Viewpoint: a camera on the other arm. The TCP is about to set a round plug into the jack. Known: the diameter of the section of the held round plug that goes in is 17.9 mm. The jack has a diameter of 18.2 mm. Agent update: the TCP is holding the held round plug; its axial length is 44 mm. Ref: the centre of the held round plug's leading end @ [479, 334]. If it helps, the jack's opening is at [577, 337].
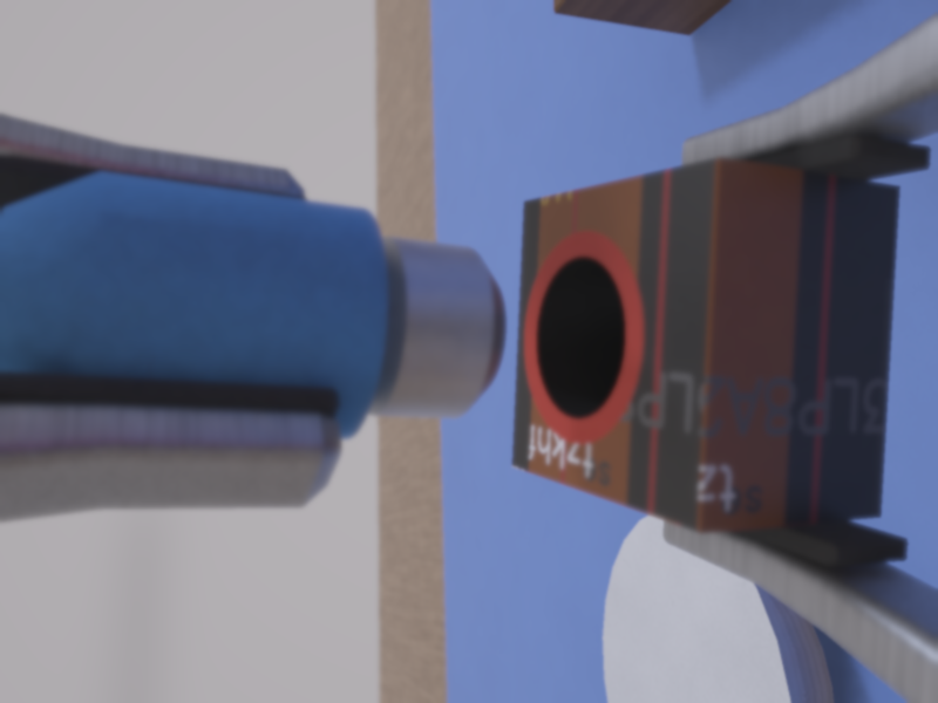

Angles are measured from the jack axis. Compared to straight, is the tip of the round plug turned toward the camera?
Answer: Yes

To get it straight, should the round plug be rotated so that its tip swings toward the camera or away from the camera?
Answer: Away from the camera

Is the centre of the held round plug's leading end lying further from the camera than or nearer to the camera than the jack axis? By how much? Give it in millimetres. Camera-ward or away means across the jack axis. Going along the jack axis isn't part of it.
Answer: 0 mm

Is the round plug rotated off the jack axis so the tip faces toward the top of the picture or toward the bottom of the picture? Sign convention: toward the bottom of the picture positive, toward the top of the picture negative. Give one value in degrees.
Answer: 2

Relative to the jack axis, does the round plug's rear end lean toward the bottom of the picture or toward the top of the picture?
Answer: Up

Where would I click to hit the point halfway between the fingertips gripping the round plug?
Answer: [313, 322]

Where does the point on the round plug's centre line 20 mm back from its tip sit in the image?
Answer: [289, 318]

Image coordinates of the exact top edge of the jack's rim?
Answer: [580, 256]

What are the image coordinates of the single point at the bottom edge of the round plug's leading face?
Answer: [475, 393]

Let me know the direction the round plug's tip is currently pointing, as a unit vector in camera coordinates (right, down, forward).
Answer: [0.91, 0.07, 0.40]

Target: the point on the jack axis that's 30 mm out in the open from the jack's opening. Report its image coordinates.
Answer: [313, 327]

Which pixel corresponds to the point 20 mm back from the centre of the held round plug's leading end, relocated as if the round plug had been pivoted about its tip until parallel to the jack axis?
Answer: [290, 327]

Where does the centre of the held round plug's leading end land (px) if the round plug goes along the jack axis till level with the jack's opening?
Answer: [577, 337]

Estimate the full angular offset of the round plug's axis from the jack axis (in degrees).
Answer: 3
